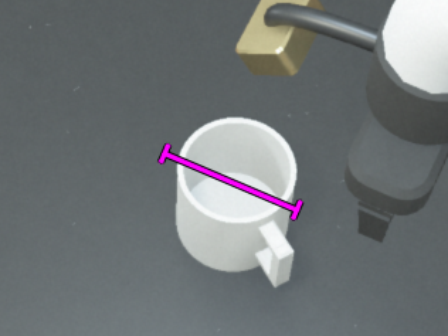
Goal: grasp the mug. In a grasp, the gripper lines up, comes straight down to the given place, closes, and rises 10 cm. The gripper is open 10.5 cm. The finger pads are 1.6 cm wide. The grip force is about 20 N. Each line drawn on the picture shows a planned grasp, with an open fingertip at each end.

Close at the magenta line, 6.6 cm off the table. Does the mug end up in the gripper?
Yes.
